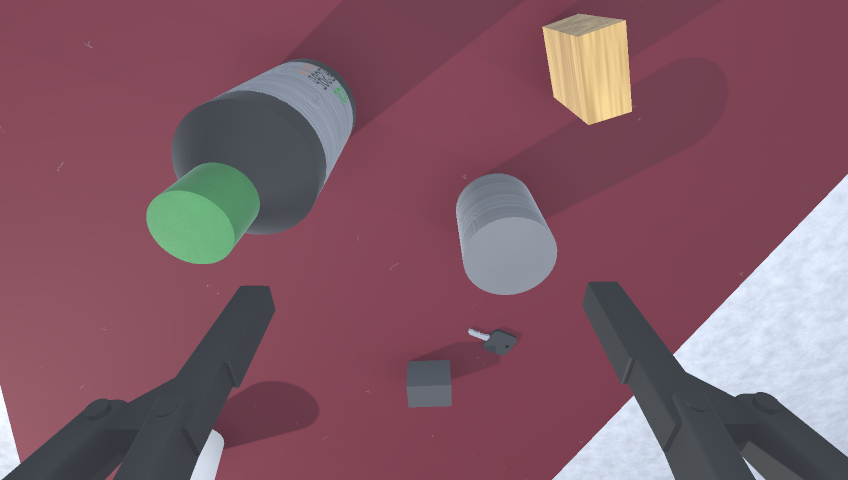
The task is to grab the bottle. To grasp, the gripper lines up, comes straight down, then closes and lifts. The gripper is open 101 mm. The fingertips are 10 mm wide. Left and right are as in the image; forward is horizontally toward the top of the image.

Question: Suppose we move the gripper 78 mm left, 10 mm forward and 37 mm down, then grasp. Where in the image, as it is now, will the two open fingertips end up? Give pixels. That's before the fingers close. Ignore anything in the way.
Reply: (98, 216) and (356, 213)

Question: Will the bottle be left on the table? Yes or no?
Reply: No

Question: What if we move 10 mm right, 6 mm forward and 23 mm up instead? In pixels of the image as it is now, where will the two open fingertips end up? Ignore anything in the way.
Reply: (277, 335) and (654, 331)

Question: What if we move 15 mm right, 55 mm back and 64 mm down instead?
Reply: (359, 301) and (550, 298)

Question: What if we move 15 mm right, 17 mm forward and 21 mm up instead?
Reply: (291, 298) and (681, 293)

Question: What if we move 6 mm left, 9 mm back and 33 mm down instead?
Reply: (289, 263) and (537, 259)

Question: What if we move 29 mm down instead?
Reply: (296, 250) and (559, 246)

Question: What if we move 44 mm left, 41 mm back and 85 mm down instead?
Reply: (255, 257) and (437, 254)

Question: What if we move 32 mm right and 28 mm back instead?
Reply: (376, 358) and (657, 355)

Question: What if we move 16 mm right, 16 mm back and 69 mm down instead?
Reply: (357, 232) and (563, 230)
